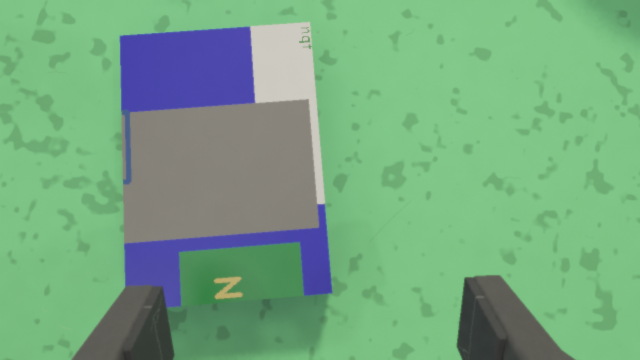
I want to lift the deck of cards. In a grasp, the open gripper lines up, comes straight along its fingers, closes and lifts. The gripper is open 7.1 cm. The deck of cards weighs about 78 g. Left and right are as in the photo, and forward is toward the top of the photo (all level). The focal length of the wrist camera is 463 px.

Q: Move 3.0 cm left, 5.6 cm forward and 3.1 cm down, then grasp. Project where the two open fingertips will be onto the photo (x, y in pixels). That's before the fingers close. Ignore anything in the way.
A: [114, 129] and [331, 124]

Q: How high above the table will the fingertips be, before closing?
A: 1.4 cm

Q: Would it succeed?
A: Yes.
